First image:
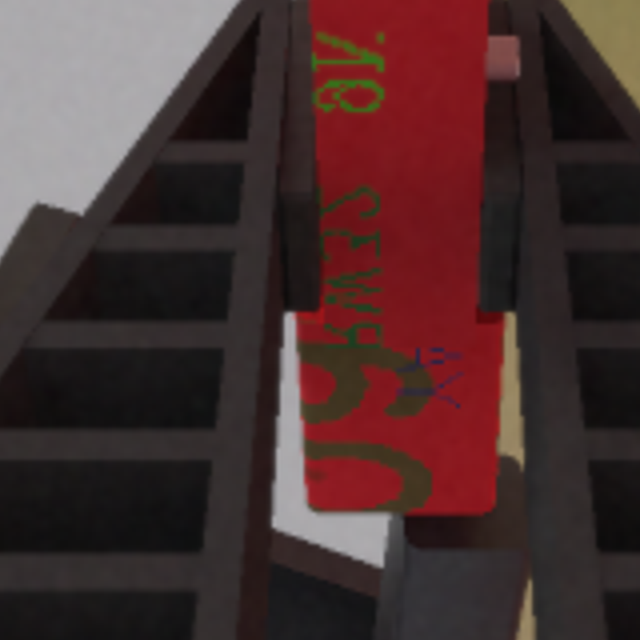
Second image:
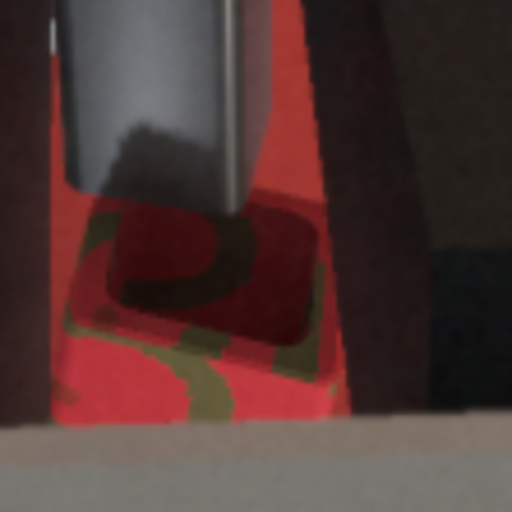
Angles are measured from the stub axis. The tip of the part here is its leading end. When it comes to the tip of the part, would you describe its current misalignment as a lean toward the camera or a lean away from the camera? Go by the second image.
Away
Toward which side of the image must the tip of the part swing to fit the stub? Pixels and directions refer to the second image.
Left
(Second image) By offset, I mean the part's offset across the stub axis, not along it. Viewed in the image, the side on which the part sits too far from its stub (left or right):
Right
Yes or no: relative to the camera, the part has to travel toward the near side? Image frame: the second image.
No
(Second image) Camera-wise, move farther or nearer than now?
Farther
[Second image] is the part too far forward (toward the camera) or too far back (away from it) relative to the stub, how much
too far forward, 6 mm
